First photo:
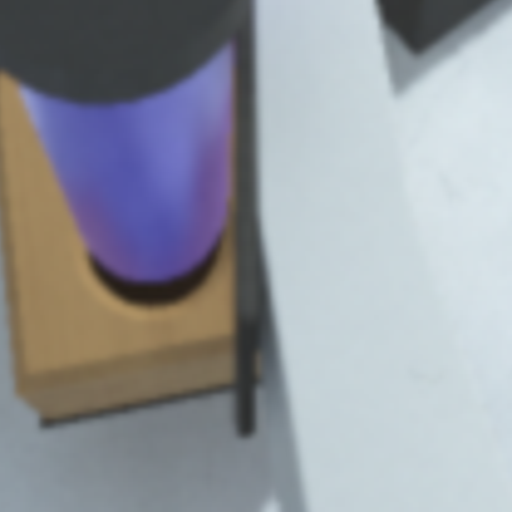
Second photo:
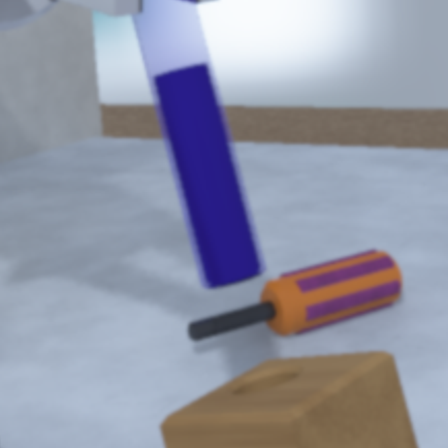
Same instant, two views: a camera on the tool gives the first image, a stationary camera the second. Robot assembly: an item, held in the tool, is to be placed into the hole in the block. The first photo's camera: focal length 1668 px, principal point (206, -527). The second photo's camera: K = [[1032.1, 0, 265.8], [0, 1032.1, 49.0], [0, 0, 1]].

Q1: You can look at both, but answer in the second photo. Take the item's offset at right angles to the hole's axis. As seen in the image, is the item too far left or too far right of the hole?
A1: Too far left
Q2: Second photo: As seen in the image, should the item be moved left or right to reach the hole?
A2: Right
